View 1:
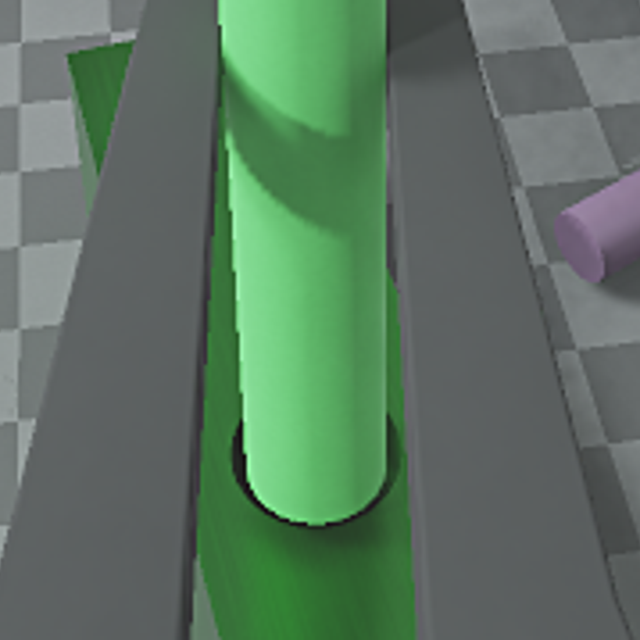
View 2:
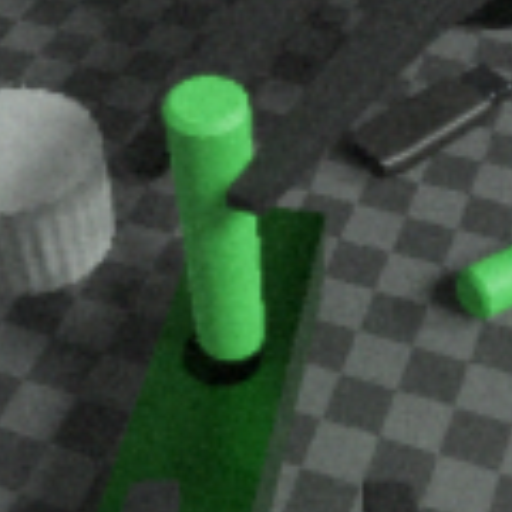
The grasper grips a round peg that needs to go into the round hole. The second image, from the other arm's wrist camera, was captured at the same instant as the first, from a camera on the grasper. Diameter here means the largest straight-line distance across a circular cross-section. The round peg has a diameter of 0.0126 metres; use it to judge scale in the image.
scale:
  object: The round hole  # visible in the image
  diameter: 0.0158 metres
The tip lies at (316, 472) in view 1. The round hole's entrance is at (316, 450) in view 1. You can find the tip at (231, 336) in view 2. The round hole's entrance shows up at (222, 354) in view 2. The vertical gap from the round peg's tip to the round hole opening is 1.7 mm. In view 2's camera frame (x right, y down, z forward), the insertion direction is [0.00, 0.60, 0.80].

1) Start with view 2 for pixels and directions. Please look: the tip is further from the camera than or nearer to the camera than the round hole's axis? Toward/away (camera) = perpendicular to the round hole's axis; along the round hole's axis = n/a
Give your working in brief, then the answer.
View 2: tip at (231, 336), round hole at (222, 354)
View 1: tip at (316, 472), round hole at (316, 450)
Let g be the gap along the axis, d the offset away from view 2's camera, and s the offset to the right in view 2
s ≈ 1.8 mm
In view 2 it looks 3.4 mm out along the axis: 0.6 g + 0.8 d - 0.01 s = 3.4
In view 1 it looks -1.8 mm out along the axis: 0.59 g - 0.69 d - 0.42 s = -1.8
Solving: g = 1.7 mm, d = 3.0 mm
=> Further

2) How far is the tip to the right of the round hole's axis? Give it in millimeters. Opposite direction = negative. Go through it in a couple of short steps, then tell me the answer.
Tip at (231, 336), round hole at (222, 354)
Gap along the axis ≈ 1.7 mm
Pushed straight in, it lands at (231, 342)
Its miss has a component of 9.4 px to the right
Scale that way ≈ 5.18 px/mm
Offset = 9.4 / 5.18 = 1.8 mm
=> 1.8

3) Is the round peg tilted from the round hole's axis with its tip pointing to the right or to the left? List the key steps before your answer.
Tip at (231, 336)
50 mm back along its center line: (210, 152)
If it were straight, that would be at (220, 140)
The difference has a component of 10.0 px to the left
At about 6.46 px/mm, that's 10.0 / 6.46 = 1.5 mm
Its back end leans asin(1.5 / 50) = 2° that way, so its tip points to the right
=> Right

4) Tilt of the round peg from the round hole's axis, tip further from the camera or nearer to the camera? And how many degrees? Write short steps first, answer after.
If it were straight, the round peg would be seen about 38° from end-on
It's seen about 35° from end-on
Its back end leans 38 - 35 = 3° nearer to the camera, so its tip points further from the camera
=> Further, 3°
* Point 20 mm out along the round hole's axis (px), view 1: (311, 304)
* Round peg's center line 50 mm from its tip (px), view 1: (303, 27)
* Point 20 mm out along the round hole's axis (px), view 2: (218, 287)
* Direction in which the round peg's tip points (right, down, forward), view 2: [0.03, 0.56, 0.83]
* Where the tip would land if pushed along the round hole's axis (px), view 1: (317, 483)
